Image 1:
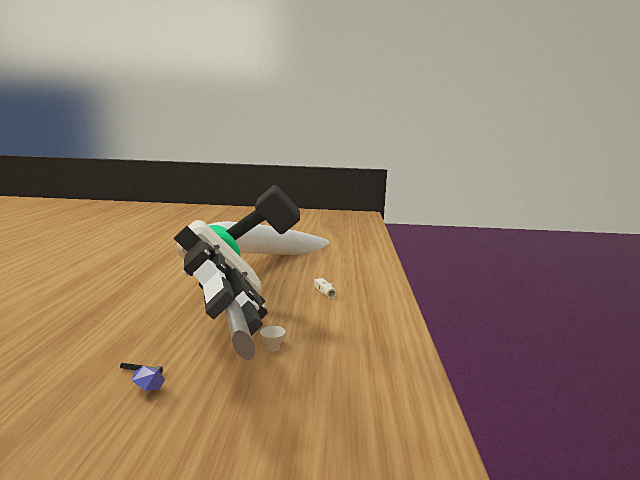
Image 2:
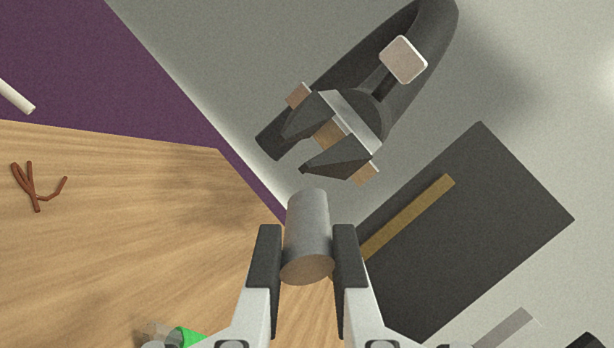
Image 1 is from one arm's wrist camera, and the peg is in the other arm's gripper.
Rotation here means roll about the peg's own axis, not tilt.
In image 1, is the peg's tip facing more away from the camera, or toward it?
Toward
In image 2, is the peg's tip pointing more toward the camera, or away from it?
Away
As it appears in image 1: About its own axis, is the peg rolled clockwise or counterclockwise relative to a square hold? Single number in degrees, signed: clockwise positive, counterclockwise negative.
19
